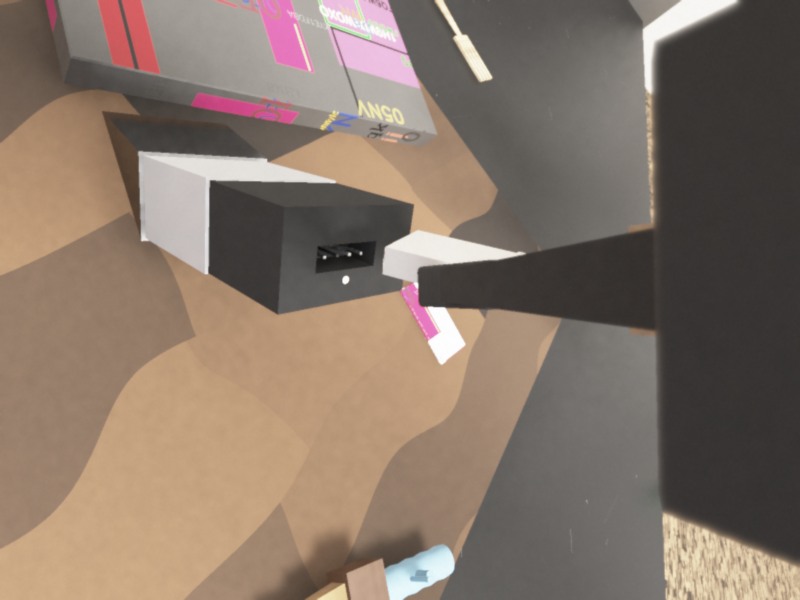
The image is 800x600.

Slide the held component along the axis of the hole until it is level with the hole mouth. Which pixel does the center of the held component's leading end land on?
(362, 236)

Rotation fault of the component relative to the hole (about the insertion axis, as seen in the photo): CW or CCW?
CCW

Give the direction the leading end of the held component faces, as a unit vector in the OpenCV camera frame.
[-0.91, -0.26, 0.33]

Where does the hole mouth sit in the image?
(347, 256)

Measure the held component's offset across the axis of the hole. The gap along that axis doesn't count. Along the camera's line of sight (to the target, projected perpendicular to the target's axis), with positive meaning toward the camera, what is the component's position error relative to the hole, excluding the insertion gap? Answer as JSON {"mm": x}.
{"mm": -2.6}

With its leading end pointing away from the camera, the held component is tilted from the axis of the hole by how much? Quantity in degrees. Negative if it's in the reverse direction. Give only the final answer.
-19

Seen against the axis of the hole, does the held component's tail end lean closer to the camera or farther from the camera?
Farther

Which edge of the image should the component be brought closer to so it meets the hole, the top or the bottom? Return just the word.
bottom

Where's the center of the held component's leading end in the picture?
(400, 250)

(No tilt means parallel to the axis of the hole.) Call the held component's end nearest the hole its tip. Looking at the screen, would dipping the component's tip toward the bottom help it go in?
No

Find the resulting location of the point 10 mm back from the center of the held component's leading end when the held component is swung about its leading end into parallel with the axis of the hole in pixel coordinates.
(430, 261)

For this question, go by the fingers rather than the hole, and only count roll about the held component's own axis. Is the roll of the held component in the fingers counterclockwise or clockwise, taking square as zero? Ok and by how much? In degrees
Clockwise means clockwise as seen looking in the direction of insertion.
Counterclockwise, 3°

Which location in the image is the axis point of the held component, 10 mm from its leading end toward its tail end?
(437, 259)

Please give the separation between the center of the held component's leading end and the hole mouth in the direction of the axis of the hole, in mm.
14.2 mm

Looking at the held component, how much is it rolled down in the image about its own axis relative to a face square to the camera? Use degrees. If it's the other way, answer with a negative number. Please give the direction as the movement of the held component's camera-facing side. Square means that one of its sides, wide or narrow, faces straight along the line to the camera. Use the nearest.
18
